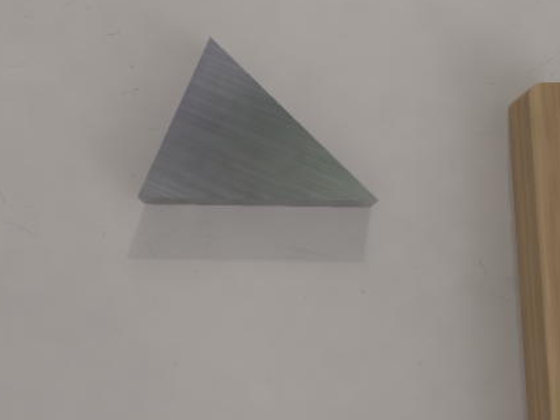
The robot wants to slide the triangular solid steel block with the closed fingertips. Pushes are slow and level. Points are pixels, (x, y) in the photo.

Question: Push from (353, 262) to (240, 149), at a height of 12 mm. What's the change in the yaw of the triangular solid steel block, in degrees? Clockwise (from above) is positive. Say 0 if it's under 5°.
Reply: -34
